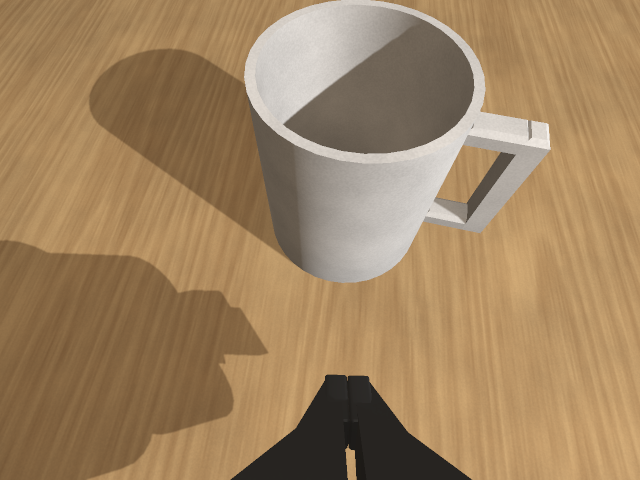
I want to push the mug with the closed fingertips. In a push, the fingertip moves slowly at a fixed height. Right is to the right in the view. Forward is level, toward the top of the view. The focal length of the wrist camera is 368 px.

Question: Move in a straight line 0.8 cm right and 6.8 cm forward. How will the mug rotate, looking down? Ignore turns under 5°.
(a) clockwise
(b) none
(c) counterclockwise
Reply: b

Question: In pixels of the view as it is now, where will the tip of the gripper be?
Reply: (359, 210)

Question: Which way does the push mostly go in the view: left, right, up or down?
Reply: up

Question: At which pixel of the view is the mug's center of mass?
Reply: (363, 173)

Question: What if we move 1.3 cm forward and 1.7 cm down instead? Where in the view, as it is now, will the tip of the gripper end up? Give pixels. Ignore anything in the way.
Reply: (341, 356)

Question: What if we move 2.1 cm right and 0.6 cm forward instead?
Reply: (409, 368)

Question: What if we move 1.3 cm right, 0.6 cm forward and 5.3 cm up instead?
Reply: (430, 330)

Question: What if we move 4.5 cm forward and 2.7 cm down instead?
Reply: (338, 286)
